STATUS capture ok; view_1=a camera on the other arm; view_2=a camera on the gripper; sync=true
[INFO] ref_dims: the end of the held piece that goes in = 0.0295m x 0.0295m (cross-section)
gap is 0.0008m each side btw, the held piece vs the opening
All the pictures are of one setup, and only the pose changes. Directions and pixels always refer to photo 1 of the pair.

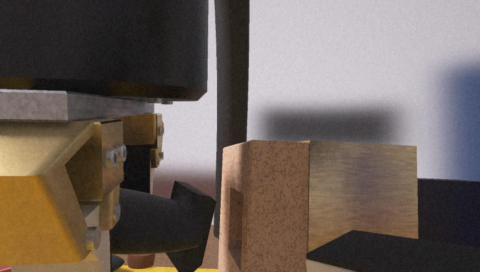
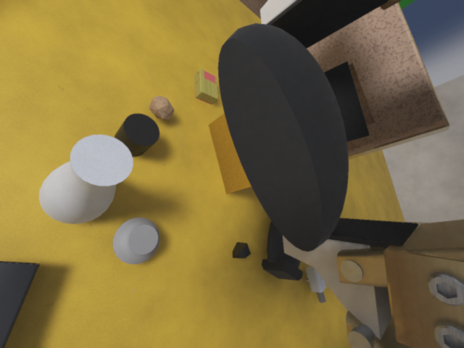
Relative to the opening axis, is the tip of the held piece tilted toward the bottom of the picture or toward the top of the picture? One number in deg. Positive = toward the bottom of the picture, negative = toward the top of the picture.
5.0
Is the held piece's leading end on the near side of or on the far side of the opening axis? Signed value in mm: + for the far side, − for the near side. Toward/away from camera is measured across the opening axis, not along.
-4.8
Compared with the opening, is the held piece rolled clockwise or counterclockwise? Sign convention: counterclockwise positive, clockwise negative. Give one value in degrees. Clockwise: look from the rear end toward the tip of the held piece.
-4.8
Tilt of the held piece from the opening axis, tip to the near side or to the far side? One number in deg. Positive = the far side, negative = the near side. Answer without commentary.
19.8

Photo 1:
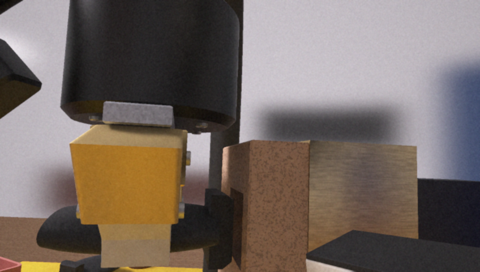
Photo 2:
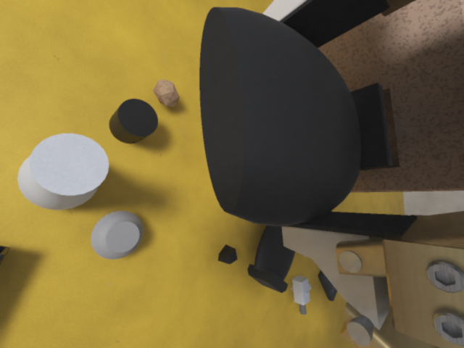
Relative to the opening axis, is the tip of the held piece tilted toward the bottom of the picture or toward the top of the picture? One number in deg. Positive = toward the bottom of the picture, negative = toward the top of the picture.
0.0
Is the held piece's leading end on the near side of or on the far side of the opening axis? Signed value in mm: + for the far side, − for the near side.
0.0
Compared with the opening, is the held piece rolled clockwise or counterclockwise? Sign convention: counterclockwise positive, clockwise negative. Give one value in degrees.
0.0
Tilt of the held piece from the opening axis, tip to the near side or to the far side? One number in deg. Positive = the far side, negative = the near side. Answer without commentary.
0.0
